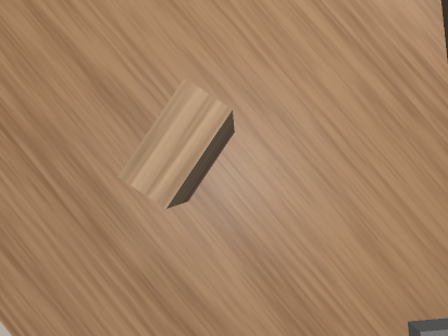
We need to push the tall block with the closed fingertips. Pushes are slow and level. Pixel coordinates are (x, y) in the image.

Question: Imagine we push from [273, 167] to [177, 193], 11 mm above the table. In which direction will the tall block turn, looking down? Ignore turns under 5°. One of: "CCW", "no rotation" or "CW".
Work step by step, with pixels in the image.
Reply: In the image, it goes mostly left.
The center of mass is at [186, 150]. Projected to the push's height, it's at [193, 154].
The push's line passes below the center of mass.
Pushing left, below the center of mass, turns it clockwise.
Answer: CW
